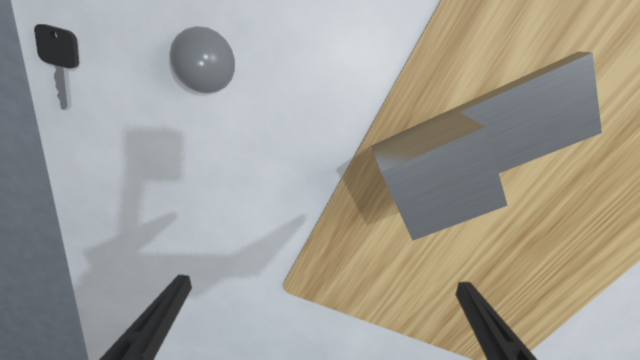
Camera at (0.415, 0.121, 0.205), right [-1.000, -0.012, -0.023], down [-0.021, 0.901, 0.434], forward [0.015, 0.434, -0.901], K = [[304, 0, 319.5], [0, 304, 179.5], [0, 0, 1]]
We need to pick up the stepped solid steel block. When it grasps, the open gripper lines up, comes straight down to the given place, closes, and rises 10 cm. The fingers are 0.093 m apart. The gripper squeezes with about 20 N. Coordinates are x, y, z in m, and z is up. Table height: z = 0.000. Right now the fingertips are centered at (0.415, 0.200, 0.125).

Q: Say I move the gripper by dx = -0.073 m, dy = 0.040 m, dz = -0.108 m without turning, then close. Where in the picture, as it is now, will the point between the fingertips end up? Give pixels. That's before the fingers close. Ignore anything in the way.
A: (424, 218)

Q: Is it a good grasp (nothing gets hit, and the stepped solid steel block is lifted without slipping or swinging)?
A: No
